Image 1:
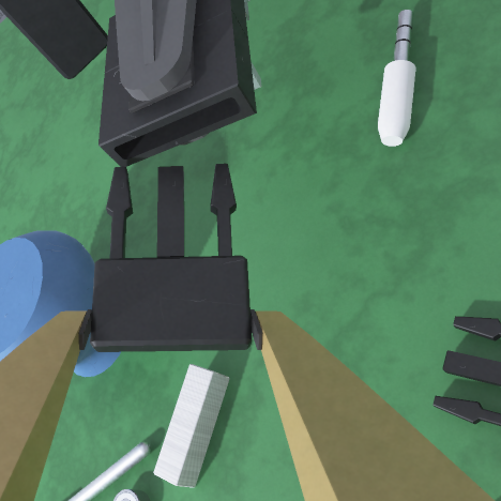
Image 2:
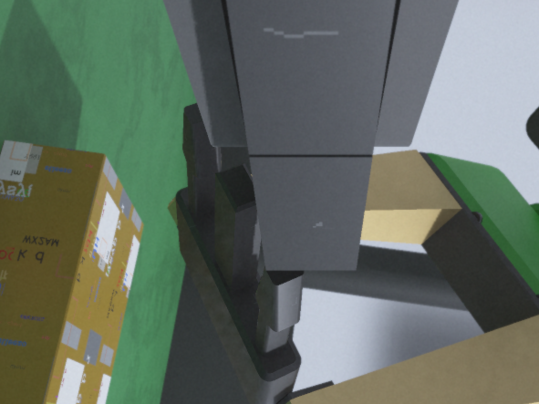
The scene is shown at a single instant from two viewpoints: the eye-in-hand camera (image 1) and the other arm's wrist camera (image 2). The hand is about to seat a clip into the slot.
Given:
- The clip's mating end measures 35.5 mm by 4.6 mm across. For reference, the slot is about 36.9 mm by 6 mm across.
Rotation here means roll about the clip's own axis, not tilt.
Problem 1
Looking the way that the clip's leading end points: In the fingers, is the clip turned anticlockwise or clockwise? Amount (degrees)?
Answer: Anticlockwise, 3°
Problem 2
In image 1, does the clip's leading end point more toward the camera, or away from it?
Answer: Away
